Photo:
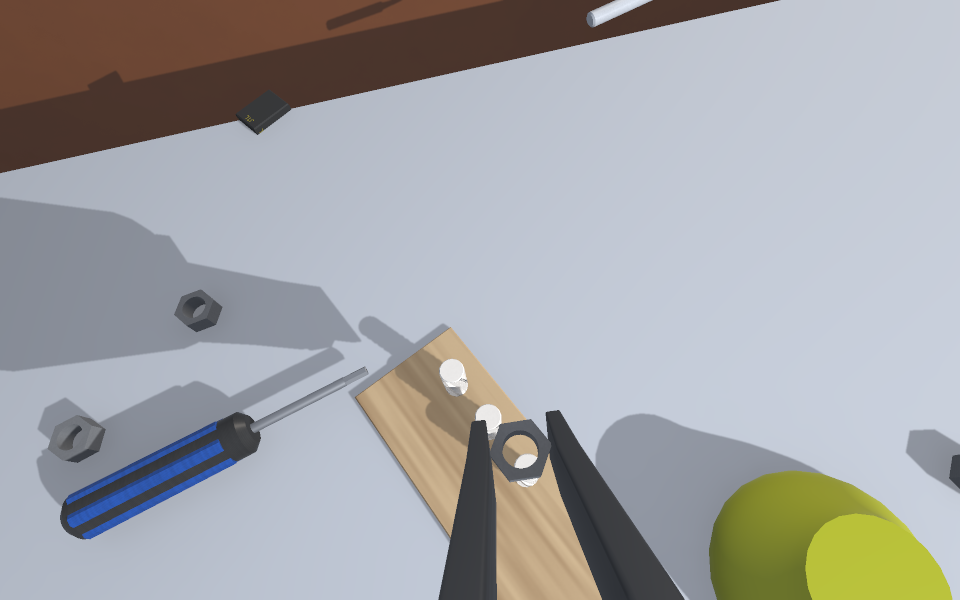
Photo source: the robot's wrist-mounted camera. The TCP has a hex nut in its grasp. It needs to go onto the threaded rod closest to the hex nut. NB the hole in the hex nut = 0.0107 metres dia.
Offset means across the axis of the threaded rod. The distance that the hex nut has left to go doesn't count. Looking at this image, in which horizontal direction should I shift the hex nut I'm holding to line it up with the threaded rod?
To the right.
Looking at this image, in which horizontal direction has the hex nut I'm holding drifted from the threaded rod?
To the left.
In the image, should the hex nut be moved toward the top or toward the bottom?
Bottom
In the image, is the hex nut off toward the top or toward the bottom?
Top
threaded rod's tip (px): (527, 467)
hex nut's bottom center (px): (520, 452)
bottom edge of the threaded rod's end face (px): (528, 481)
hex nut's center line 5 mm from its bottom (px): (520, 450)
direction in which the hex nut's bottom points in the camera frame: [0.08, 0.40, 0.91]
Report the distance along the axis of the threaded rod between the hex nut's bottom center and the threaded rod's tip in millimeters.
Can't tell exactly when looking along the axis: probably 16 to 36 mm. A side view would help.
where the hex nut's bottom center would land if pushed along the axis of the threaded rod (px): (518, 463)
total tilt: 1 deg
